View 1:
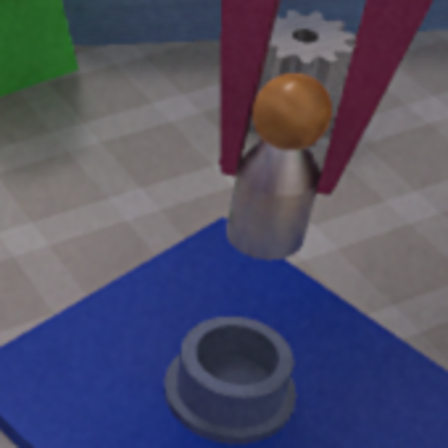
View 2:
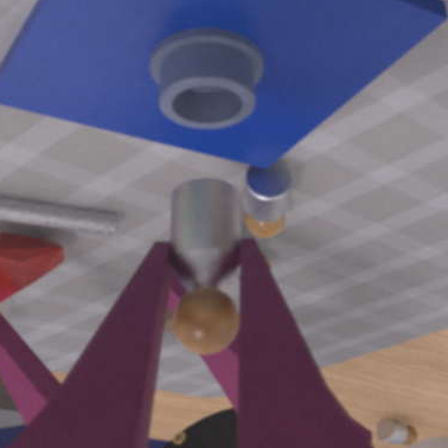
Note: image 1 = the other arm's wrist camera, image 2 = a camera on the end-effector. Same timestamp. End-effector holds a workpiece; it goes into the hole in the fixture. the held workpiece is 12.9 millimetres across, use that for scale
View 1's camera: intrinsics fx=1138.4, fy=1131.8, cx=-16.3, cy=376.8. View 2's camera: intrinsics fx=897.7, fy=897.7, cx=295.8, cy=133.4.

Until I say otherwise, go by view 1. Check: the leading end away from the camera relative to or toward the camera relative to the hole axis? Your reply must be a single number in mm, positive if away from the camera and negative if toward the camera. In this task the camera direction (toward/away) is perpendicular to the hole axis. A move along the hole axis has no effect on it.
6
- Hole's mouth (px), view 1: (237, 354)
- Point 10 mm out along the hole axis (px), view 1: (246, 315)
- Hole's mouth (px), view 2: (207, 105)
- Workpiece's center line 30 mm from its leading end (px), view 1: (298, 83)
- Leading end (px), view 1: (264, 236)
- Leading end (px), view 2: (205, 193)
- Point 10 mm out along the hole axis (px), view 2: (207, 147)
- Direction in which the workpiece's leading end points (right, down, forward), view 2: [-0.06, -0.86, 0.50]
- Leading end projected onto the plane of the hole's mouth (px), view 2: (204, 89)
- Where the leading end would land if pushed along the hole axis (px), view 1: (243, 332)

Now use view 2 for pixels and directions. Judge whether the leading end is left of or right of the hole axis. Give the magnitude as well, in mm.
Left, 1 mm

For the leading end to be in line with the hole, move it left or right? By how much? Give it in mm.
Right, 1 mm
